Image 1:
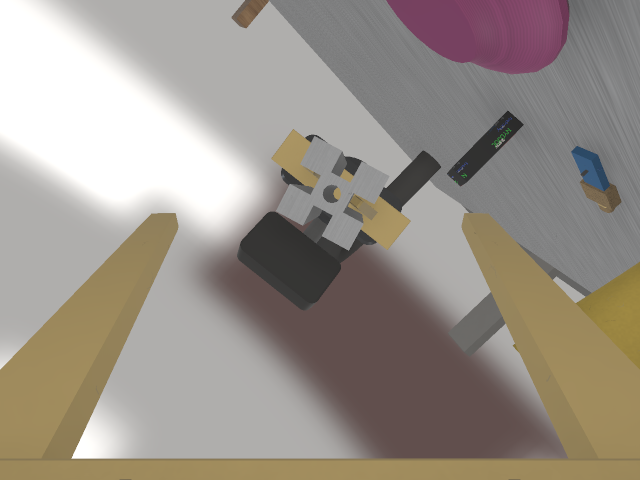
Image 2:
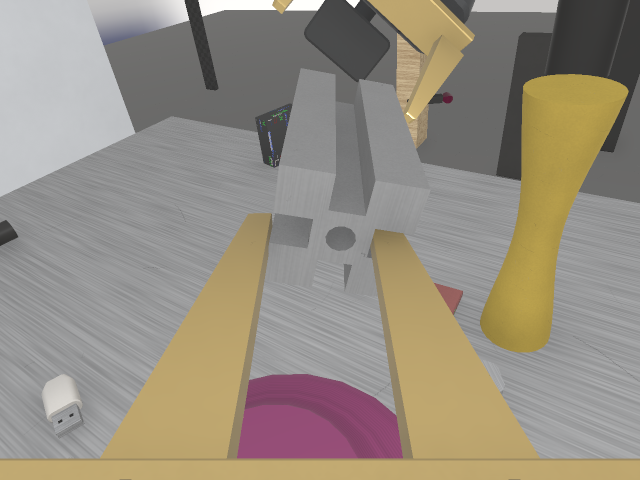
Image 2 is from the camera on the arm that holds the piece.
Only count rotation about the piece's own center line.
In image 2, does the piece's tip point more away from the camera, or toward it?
Away

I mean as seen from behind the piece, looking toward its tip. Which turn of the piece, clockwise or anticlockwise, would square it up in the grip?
Anticlockwise

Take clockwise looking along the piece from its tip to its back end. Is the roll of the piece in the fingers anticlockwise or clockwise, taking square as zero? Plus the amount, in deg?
Anticlockwise, 9.7°
